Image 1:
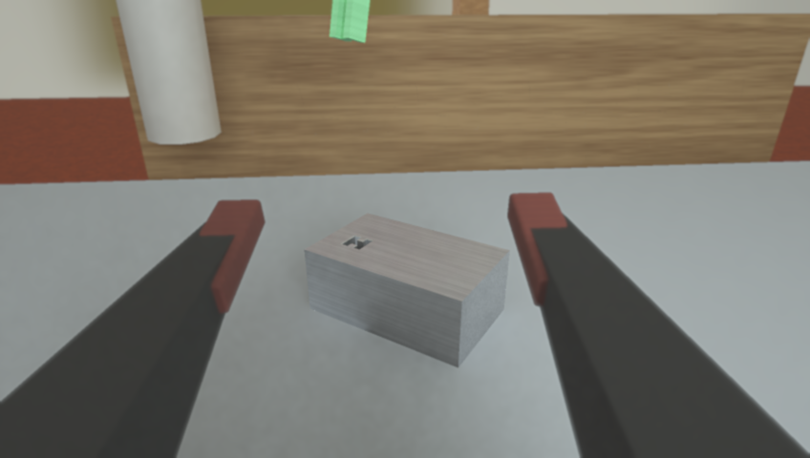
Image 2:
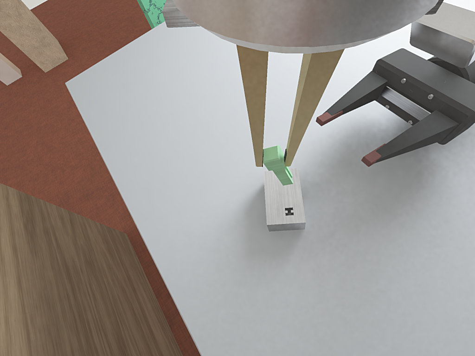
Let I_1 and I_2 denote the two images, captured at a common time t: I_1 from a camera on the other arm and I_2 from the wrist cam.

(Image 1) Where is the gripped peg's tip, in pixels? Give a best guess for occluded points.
(347, 39)
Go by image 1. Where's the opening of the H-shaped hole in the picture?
(357, 242)
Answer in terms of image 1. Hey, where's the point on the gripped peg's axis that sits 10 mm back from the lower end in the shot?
(350, 10)
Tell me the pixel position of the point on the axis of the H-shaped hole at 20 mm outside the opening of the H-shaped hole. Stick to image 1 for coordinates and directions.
(355, 199)
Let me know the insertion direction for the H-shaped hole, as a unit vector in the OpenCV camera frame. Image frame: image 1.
[0.00, 0.90, 0.43]
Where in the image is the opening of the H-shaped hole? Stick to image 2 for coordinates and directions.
(289, 211)
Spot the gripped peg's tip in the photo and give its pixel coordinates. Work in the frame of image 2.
(287, 180)
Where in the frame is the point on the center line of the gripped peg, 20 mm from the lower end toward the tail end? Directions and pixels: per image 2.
(281, 169)
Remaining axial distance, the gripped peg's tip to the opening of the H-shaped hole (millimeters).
82.3 mm
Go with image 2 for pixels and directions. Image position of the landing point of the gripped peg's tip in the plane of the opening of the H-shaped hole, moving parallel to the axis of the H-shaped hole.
(289, 211)
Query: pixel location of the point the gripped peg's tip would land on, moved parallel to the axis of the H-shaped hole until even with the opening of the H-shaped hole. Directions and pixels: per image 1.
(356, 242)
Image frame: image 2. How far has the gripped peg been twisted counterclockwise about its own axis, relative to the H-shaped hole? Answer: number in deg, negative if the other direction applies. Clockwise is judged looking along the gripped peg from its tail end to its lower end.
-2
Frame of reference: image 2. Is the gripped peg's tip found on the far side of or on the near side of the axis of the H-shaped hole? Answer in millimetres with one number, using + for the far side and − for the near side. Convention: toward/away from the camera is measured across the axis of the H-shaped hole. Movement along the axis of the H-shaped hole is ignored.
0.0
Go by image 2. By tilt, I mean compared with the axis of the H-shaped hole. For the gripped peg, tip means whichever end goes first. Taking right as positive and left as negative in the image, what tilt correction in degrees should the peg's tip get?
-14°
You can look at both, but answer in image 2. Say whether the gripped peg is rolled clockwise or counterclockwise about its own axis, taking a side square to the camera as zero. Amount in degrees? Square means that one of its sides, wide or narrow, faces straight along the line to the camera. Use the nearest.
Hard to tell from this view: probably between 49° clockwise and 16° clockwise. A closer look or another angle would help.
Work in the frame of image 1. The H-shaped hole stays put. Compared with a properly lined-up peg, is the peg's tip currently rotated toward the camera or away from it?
The tip is rotated 11° toward the camera.
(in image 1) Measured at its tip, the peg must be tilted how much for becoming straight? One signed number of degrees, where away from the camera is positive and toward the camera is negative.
+11°
